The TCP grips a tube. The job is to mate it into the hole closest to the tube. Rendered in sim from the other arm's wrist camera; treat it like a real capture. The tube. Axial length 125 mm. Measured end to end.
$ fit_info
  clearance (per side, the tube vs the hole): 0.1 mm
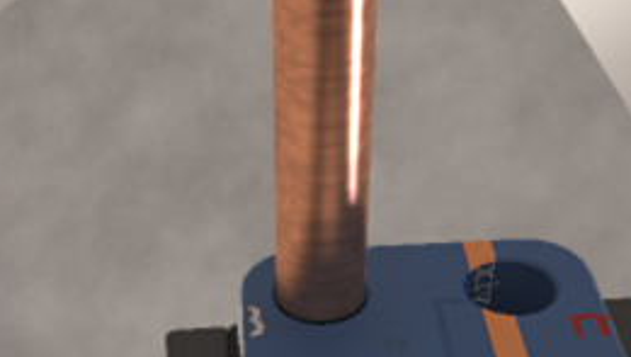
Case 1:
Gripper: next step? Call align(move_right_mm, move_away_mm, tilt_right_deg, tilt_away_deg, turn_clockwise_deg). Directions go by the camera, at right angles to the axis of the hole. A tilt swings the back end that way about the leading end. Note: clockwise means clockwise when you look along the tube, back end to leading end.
align(0.0, 0.0, 0, 0, 0)

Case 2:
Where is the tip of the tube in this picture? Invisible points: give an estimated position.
(320, 292)

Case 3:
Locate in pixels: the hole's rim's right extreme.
(365, 294)

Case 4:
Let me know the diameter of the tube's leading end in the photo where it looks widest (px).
88 px

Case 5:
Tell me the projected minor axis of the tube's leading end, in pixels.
54 px

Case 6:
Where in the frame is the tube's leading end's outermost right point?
(364, 293)

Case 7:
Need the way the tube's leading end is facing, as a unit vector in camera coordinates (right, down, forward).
[0.06, 0.74, 0.67]

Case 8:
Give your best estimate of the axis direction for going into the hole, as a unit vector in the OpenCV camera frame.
[0.06, 0.73, 0.68]

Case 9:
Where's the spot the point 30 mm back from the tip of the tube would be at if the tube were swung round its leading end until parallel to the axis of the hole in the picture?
(324, 81)

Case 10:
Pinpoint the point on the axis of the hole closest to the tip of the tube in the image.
(320, 292)

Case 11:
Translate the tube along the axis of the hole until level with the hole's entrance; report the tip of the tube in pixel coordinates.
(320, 293)
